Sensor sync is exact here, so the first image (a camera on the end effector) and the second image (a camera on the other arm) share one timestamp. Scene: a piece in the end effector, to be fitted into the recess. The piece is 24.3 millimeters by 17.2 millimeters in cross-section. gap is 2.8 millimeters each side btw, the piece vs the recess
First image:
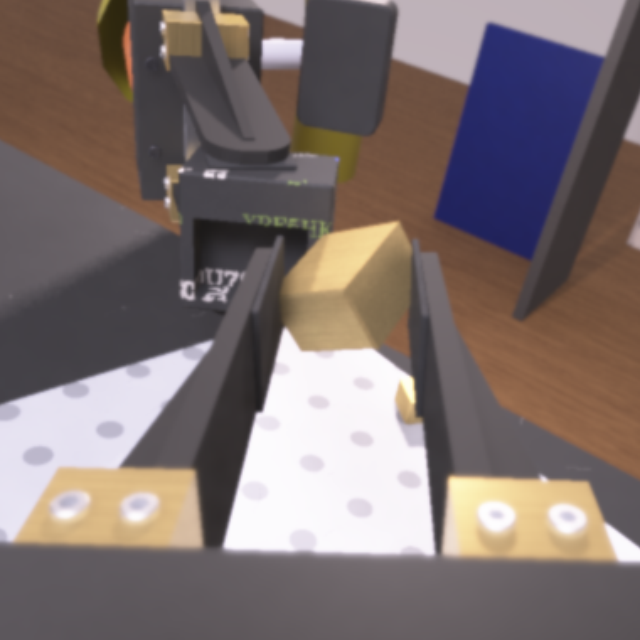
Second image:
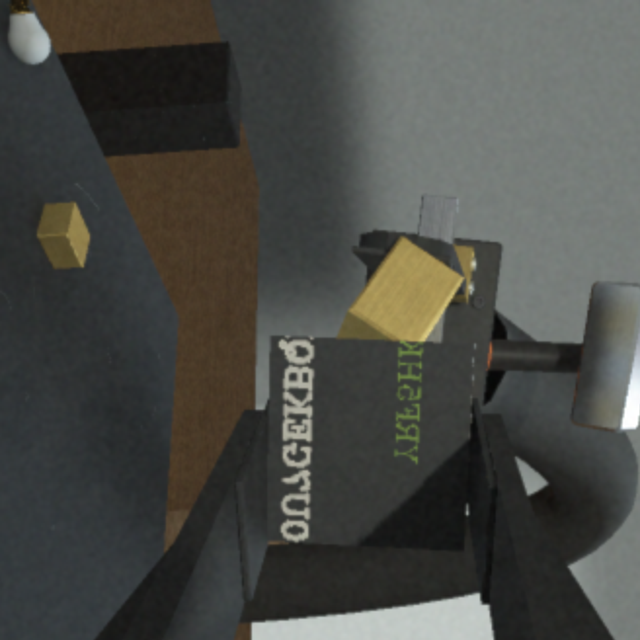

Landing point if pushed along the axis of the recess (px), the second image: [406, 288]

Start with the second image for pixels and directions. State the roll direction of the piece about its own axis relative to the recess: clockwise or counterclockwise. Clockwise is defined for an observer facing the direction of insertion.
Counterclockwise

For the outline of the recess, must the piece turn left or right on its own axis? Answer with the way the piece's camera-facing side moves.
Right
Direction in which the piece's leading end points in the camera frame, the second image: [0.27, -0.29, -0.92]
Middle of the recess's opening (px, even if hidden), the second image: [362, 439]
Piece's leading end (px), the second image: [408, 292]
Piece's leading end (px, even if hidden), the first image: [375, 255]

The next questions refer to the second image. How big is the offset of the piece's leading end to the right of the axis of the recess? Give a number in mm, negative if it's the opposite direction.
9.7
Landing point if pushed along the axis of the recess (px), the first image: [375, 245]
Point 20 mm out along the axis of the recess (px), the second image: [372, 433]
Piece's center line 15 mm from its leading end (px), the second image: [391, 324]
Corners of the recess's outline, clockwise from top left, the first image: [192, 217], [308, 228], [303, 307], [194, 297]
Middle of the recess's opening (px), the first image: [249, 263]

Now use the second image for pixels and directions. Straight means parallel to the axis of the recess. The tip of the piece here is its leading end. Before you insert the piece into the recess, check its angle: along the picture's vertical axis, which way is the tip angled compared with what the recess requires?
Up

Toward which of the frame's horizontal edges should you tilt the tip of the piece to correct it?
Toward the bottom edge

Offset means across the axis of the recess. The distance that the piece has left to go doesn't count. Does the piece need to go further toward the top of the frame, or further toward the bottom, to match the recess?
Further toward the bottom

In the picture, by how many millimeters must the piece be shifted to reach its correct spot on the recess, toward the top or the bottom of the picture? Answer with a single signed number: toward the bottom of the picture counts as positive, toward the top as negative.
+32.2 mm

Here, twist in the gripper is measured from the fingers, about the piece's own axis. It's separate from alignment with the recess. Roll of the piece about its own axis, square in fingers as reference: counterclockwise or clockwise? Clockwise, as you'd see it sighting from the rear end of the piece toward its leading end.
Counterclockwise

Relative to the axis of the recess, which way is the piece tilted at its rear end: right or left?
Left

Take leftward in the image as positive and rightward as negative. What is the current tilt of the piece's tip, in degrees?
-19°
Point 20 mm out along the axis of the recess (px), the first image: [237, 296]
